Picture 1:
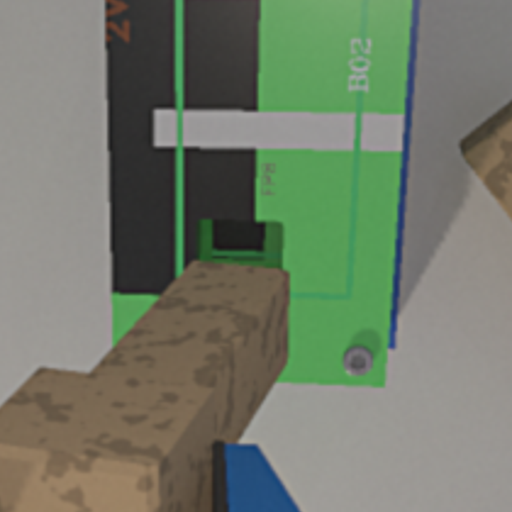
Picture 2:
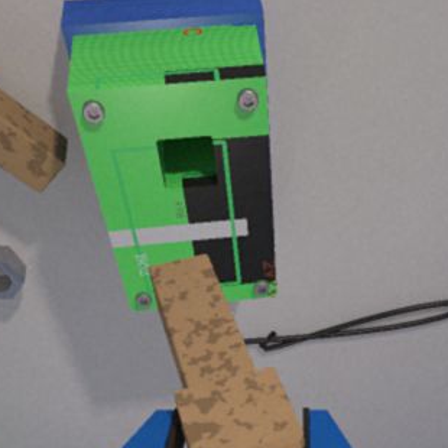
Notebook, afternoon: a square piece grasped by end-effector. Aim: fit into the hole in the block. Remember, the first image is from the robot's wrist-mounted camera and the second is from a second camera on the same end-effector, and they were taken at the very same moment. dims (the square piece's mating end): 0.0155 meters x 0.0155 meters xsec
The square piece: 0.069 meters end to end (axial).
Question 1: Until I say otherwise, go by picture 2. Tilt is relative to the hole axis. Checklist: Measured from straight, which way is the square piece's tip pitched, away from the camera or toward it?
The tip is pitched 6° away from the camera.

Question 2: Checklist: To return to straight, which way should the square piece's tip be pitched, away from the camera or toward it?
The tip should be pitched 6° toward the camera.

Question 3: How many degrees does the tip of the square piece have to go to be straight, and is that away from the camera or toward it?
6°, toward the camera

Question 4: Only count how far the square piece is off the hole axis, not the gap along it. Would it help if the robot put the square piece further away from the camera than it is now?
No

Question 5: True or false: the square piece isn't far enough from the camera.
False

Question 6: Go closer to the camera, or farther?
Closer.

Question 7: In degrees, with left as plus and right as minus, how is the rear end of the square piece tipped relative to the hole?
-10°

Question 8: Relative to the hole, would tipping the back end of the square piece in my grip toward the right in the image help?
No

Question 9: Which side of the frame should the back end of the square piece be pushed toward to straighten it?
Left

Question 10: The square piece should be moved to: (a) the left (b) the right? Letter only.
b

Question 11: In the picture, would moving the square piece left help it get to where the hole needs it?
No

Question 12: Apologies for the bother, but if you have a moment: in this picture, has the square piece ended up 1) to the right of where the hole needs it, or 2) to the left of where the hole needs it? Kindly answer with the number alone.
2
